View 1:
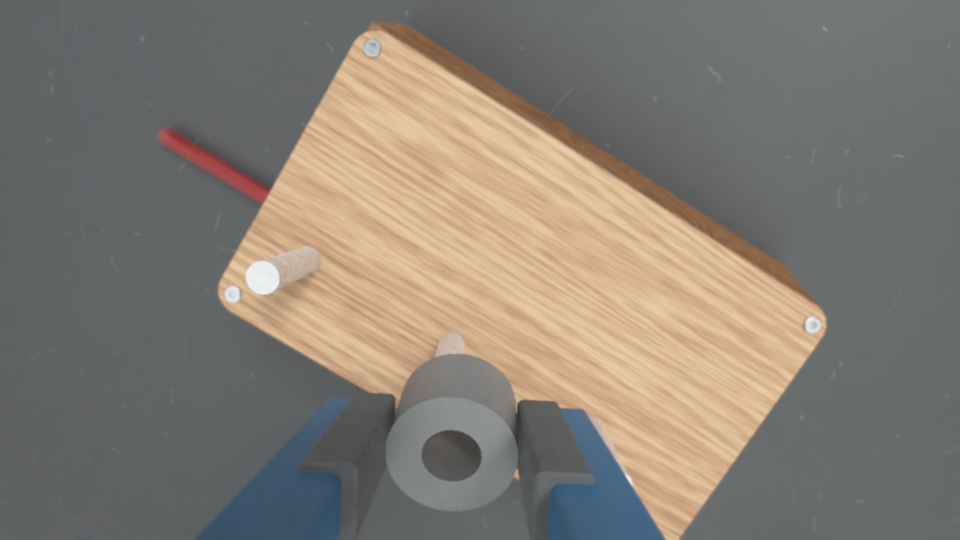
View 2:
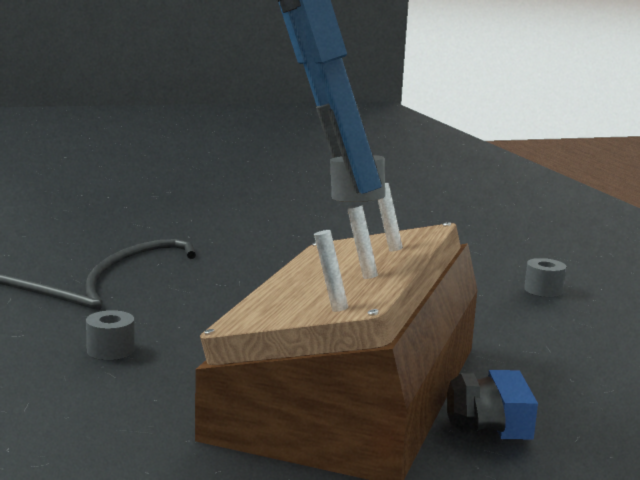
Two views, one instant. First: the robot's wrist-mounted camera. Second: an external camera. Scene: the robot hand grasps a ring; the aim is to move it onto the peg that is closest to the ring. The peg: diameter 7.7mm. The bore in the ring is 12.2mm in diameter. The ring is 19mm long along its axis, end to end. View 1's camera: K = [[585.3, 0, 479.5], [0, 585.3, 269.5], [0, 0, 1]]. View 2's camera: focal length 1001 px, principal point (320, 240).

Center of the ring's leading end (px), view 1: (458, 405)
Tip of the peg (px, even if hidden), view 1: (444, 385)
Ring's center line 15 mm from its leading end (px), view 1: (453, 443)
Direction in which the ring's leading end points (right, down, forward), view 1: [0.04, -0.31, 0.95]
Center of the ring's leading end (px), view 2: (358, 197)
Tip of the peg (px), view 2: (354, 206)
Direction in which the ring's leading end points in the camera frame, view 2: [0.05, 0.98, 0.21]
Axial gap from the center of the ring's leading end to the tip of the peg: 3.3 mm
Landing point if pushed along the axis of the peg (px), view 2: (360, 203)
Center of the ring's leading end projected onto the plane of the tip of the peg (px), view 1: (459, 400)

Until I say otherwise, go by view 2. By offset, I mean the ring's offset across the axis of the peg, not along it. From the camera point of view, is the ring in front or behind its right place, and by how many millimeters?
Behind, 4.2 mm

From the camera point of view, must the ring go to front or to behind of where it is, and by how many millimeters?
To front, 4.2 mm

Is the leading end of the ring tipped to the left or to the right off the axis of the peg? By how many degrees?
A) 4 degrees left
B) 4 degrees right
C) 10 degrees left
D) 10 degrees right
C

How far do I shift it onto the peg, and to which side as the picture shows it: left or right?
3.0 mm to the left

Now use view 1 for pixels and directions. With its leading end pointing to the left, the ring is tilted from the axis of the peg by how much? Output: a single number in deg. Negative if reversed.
-1

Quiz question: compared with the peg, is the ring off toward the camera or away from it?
Away from it

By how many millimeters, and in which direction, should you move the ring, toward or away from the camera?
3.2 mm toward the camera
